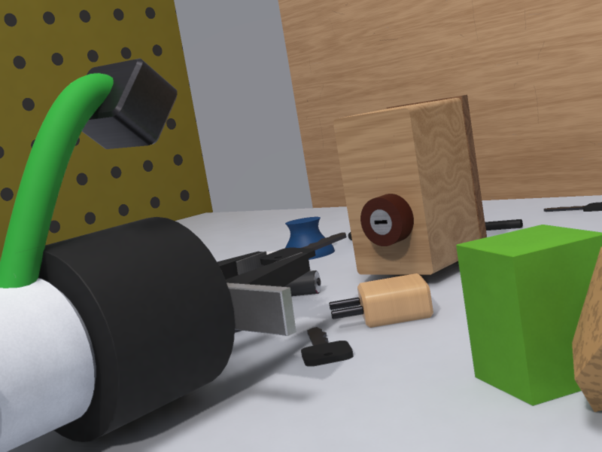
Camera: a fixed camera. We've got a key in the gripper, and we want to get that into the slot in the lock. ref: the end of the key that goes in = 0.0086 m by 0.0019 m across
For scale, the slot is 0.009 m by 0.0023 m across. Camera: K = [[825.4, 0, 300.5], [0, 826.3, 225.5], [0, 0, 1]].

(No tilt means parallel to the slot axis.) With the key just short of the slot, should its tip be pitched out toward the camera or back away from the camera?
Back away from the camera
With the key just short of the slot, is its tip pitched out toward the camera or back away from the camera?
Out toward the camera
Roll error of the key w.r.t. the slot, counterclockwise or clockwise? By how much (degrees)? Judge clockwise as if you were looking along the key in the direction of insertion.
3° clockwise
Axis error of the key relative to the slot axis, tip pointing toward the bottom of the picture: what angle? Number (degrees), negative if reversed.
-1
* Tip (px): (343, 234)
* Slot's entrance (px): (380, 222)
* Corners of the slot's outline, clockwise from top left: (374, 220), (387, 219), (387, 223), (374, 224)
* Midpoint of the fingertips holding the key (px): (284, 260)
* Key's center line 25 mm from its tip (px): (313, 246)
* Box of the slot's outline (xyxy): [374, 219, 387, 224]
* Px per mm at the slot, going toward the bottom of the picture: 1.8
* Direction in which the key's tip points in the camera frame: [0.66, -0.24, 0.71]
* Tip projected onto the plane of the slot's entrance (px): (381, 220)
